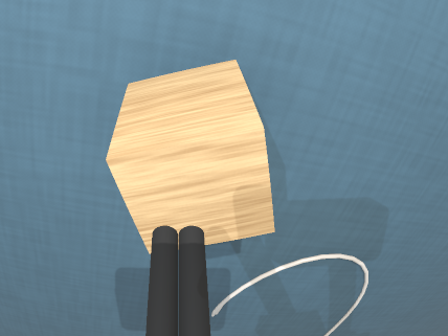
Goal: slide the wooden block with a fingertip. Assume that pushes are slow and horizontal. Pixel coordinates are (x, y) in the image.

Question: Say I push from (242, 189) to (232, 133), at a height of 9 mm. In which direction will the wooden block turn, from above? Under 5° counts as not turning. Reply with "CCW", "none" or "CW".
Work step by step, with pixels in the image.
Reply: In the image, it goes mostly up.
The center of mass is at (195, 151). Projected to the push's height, it's at (193, 126).
The push's line passes right of the center of mass.
Pushing up, right of the center of mass, turns it counterclockwise.
Answer: CCW
